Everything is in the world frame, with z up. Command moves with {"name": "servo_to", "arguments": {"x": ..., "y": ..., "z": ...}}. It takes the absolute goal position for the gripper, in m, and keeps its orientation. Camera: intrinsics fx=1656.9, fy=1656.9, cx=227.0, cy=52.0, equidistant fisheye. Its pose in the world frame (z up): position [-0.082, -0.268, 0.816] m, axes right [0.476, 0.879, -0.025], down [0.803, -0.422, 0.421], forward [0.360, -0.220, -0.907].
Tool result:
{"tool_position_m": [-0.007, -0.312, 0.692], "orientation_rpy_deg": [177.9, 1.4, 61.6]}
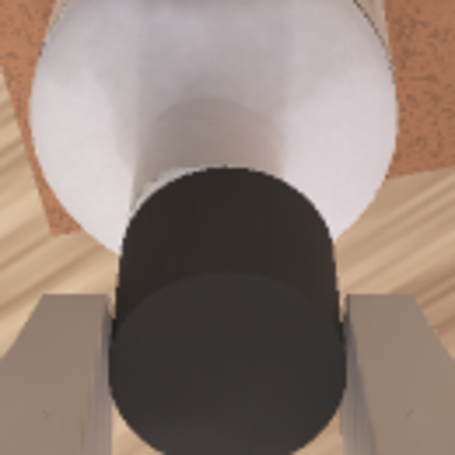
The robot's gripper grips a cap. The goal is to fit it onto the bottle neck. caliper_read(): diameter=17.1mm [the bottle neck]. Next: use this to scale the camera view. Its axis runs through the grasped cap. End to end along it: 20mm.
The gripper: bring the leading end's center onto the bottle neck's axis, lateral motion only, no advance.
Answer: {"name": "servo_to", "arguments": {"x": -0.004, "y": -0.317, "z": 0.692}}
